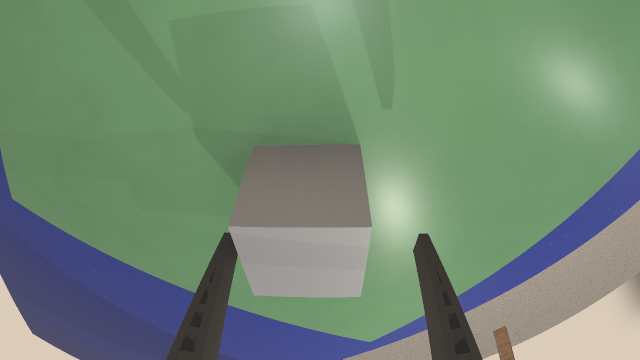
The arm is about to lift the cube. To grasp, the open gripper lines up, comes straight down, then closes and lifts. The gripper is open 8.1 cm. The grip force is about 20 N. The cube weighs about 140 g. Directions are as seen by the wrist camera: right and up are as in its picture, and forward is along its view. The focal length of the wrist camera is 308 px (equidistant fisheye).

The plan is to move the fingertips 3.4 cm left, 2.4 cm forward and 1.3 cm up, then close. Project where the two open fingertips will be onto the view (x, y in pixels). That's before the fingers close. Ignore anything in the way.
(188, 206) and (337, 208)

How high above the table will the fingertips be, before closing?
1.7 cm

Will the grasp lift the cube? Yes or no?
No
